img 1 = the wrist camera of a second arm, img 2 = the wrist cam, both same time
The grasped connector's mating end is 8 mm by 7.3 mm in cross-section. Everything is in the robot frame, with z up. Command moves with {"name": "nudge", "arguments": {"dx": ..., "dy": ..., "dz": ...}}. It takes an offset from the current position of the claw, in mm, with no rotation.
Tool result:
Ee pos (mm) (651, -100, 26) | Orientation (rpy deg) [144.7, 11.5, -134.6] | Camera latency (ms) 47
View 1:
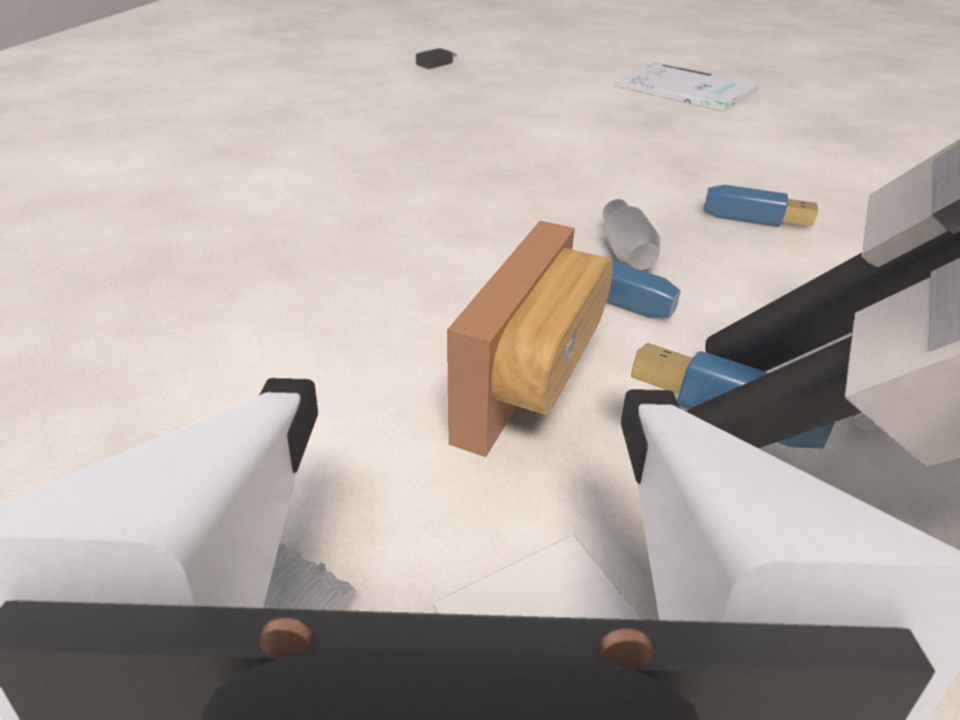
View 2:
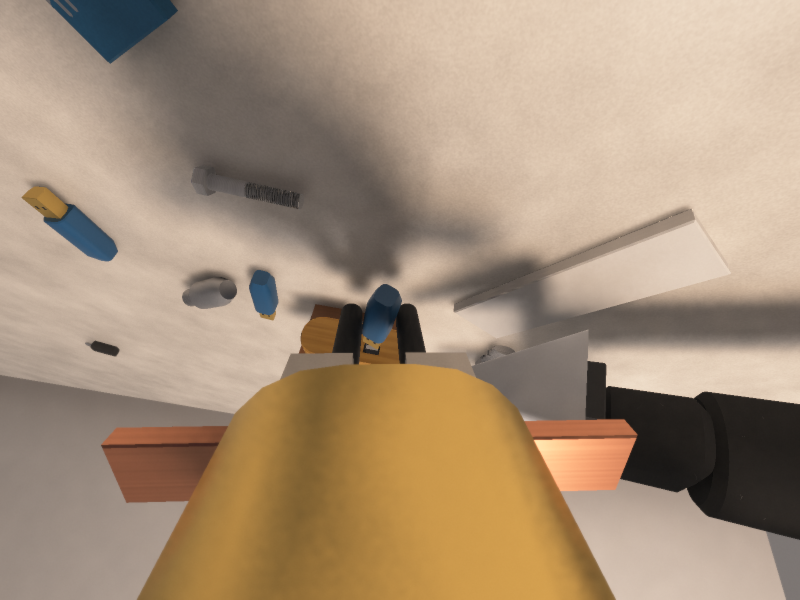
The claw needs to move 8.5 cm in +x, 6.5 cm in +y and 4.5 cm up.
{"name": "nudge", "arguments": {"dx": 85, "dy": 65, "dz": 45}}
